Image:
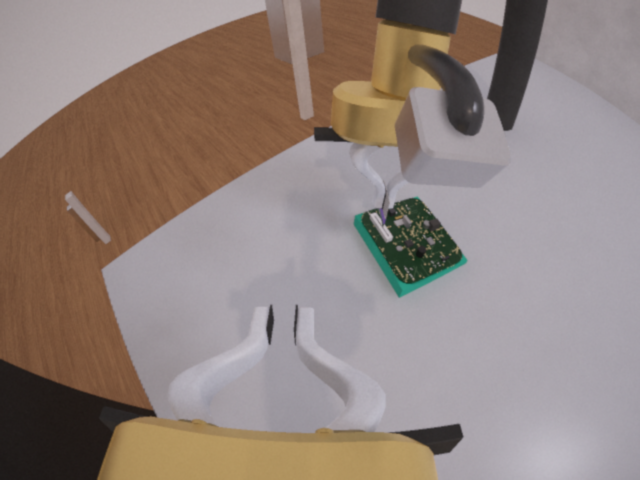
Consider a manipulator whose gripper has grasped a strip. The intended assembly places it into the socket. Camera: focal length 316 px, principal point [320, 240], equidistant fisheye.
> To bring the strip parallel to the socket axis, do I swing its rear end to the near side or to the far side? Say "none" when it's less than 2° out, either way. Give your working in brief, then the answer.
If it were straight, the strip would be seen about 43° from end-on
It's seen about 43° from end-on
Its rear end leans 43 - 43 = 0°
=> none

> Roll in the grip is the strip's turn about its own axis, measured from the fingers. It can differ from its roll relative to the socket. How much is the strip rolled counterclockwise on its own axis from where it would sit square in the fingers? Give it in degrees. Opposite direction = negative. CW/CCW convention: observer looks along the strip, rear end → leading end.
0

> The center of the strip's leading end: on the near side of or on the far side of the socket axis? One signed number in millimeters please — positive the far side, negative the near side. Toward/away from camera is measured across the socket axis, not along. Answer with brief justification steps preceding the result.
Leading end at [380, 215], socket at [381, 225]
Gap along the axis ≈ 17.2 mm
Pushed straight in, it lands at [377, 227]
Its miss has a component of 3.2 px to the near side
Scale that way ≈ 0.81 px/mm
Offset = 3.2 / 0.81 = 4.0 mm
=> -4.0

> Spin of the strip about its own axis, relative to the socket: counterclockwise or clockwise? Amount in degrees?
21° clockwise

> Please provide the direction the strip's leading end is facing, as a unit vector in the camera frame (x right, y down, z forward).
[-0.03, 0.61, 0.80]

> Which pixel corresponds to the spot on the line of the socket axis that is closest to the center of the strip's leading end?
[384, 213]

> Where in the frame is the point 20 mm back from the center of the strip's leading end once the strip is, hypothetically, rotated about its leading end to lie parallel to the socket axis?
[384, 199]

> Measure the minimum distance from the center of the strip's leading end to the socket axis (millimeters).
5.1
